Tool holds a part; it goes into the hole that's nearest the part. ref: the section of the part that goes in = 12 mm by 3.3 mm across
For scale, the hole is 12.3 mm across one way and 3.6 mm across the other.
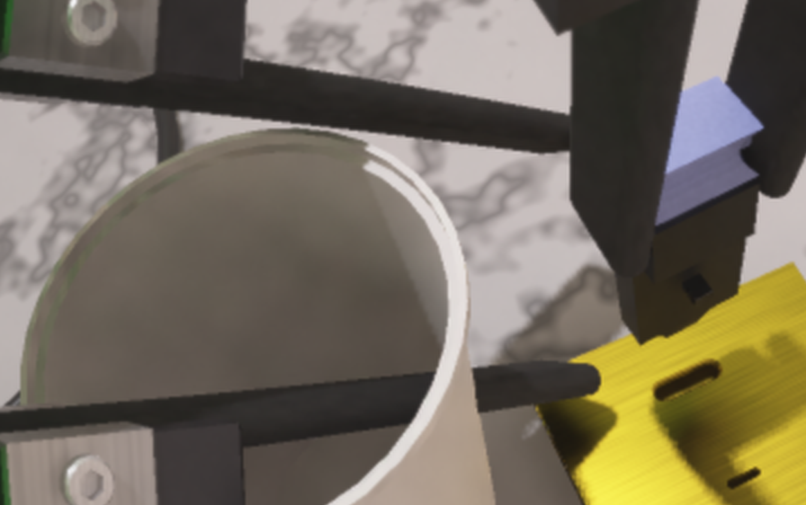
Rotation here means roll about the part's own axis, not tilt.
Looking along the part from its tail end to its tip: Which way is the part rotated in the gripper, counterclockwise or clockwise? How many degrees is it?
0°
